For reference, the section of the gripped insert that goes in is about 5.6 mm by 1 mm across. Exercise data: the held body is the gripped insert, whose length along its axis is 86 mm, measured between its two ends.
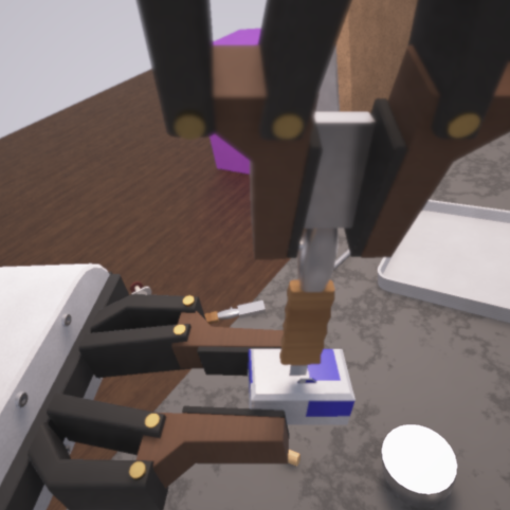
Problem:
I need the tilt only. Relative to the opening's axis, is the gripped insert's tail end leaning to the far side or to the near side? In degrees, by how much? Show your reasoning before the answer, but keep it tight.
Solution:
If it were straight, the gripped insert would be seen about 35° from end-on
It's seen about 35° from end-on
Its tail end leans 35 - 35 = 0°
Answer: 0°
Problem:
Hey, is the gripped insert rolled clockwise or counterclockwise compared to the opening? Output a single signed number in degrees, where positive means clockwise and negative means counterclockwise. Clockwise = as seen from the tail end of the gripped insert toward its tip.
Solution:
-1
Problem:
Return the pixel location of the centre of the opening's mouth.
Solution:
[306, 380]
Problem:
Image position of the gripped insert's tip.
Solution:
[297, 374]
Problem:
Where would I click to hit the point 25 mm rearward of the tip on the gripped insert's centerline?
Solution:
[306, 322]
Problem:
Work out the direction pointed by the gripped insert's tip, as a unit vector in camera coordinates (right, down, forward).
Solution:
[-0.01, 0.79, 0.61]
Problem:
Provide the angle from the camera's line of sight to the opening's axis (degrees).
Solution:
35
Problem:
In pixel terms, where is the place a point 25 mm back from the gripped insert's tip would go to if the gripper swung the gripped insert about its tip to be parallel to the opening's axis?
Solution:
[306, 322]
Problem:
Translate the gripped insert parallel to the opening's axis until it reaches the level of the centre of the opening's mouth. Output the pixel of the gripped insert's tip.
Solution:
[296, 378]
